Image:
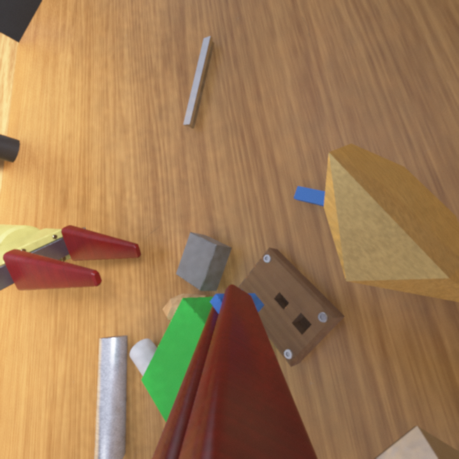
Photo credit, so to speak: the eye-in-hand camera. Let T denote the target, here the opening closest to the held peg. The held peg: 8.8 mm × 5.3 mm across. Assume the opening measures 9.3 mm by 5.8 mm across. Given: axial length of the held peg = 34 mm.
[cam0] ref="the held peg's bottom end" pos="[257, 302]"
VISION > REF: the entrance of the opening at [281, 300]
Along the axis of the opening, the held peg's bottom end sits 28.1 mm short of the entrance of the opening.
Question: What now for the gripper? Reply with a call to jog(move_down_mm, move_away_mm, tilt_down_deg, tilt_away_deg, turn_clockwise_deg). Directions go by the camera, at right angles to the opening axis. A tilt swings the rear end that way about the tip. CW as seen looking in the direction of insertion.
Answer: jog(-0.1, 0.1, 0, 0, 0)
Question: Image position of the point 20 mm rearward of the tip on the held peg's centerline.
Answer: [235, 303]
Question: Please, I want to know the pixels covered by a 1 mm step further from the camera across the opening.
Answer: 1.4
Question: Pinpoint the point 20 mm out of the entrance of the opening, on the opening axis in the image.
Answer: [264, 301]
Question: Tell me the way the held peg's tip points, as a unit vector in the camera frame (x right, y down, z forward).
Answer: [0.62, 0.16, 0.77]
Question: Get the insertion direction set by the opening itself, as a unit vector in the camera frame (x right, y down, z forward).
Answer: [0.62, 0.16, 0.77]
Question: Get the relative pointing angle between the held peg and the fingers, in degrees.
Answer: 47.2 degrees
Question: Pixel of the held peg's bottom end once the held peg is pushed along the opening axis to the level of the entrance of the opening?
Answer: [281, 300]
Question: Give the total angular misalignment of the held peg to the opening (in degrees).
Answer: 0.3 degrees
